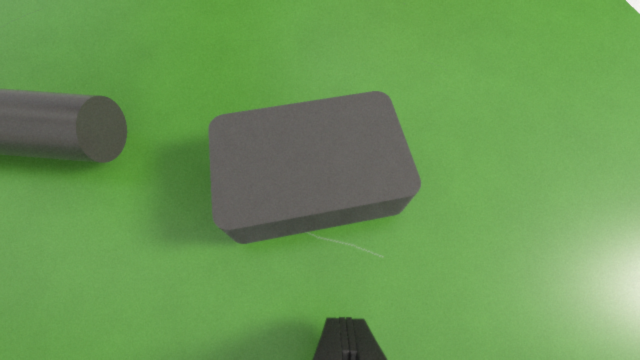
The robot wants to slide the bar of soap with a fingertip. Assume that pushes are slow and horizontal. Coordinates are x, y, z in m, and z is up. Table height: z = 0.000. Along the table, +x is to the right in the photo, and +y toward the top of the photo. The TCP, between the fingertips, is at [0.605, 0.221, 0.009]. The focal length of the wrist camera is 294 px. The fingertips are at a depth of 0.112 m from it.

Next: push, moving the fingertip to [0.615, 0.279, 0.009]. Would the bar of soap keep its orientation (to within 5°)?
No

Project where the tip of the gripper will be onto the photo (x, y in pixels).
[362, 189]

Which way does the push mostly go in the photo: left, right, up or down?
up

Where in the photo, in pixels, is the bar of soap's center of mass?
[311, 165]
